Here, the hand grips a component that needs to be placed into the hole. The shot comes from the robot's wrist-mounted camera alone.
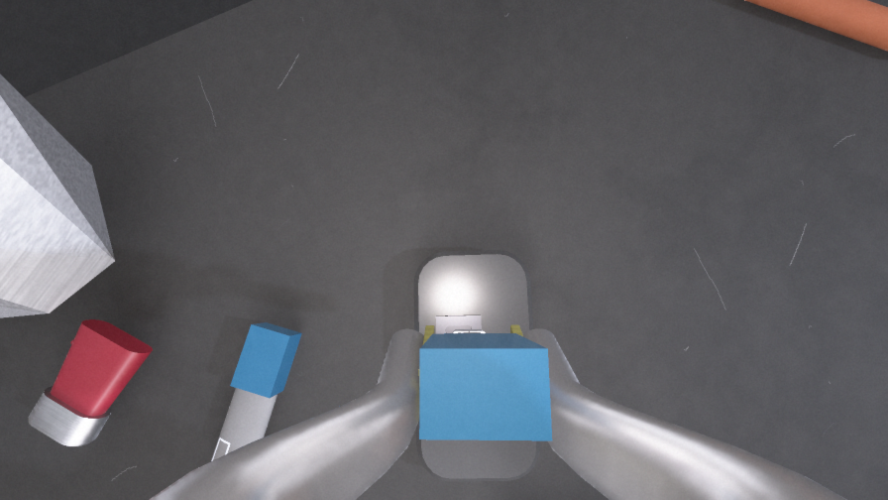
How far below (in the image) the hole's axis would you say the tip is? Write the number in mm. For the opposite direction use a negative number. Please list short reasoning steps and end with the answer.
Tip at (468, 340), hole at (459, 335)
Gap along the axis ≈ 22.5 mm
Pushed straight in, it lands at (465, 332)
Its miss has a component of 2.8 px up in the image
Scale that way ≈ 2.84 px/mm
Offset = 2.8 / 2.84 = 1.0 mm
Final answer: -1.0

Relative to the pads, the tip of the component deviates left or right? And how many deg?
0°

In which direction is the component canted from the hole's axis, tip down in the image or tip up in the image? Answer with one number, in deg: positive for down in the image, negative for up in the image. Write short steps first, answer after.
Tip at (468, 340)
50 mm back along its center line: (478, 373)
If it were straight, that would be at (480, 381)
The difference has a component of 8.0 px up in the image
At about 6.69 px/mm, that's 8.0 / 6.69 = 1.2 mm
Its tail end leans asin(1.2 / 50) = 1° that way, so its tip points down in the image
Final answer: +1

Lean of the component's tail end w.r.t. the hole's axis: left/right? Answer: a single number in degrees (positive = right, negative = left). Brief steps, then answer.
Tip at (468, 340)
50 mm back along its center line: (478, 373)
If it were straight, that would be at (480, 381)
The difference has a component of 2.5 px left
At about 6.45 px/mm, that's 2.5 / 6.45 = 0.4 mm
Its tail end leans asin(0.4 / 50) = 0° that way
Final answer: 0

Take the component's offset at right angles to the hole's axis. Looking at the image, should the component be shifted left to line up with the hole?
Yes

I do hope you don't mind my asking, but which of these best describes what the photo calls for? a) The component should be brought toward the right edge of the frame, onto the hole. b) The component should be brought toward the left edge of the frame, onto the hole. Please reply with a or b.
b
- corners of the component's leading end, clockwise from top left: (454, 330), (481, 330), (481, 351), (454, 351)
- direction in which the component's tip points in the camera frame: [0.04, 0.15, 0.99]
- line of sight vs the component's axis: 6°
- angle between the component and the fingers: 25°
